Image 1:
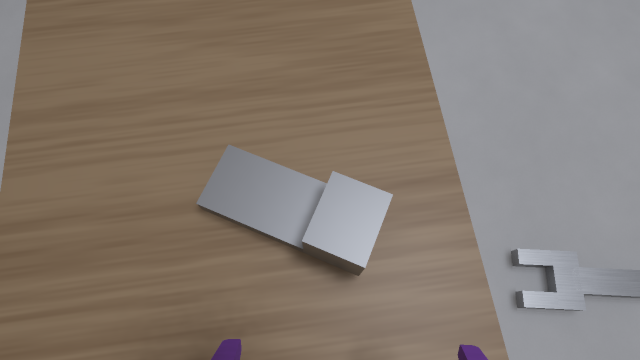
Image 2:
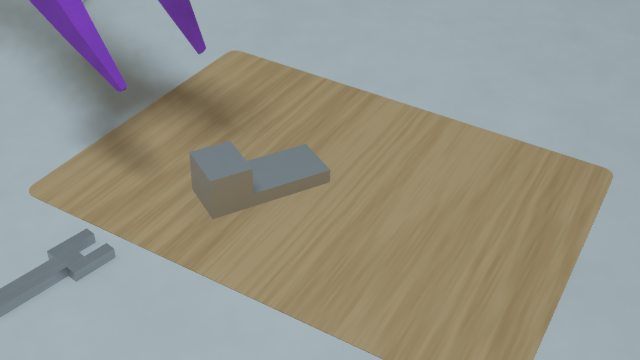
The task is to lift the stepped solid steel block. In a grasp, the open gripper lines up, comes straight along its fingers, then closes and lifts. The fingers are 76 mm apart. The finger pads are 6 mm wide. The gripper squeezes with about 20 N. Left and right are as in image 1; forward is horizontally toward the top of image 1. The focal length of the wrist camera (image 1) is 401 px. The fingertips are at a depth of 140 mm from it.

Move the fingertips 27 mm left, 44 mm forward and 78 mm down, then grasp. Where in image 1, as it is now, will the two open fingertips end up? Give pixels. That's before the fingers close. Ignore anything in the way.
[224, 254] and [358, 257]

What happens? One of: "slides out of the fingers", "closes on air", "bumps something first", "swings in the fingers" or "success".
bumps something first
